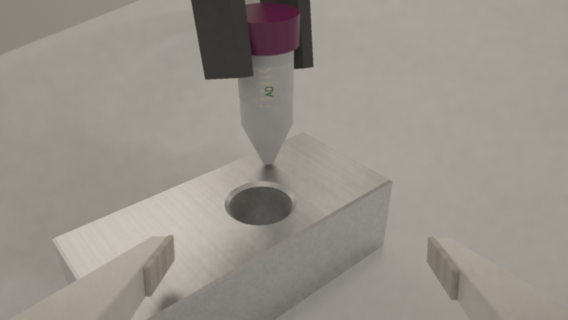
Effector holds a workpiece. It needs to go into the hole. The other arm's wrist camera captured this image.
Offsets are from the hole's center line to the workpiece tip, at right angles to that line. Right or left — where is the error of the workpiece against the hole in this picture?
Right
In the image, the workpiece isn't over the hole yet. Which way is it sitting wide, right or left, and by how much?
Right, 3.3 mm
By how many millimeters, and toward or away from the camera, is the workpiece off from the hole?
24.8 mm away from the camera.
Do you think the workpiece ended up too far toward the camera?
No
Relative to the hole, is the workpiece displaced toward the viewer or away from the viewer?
Away from the viewer
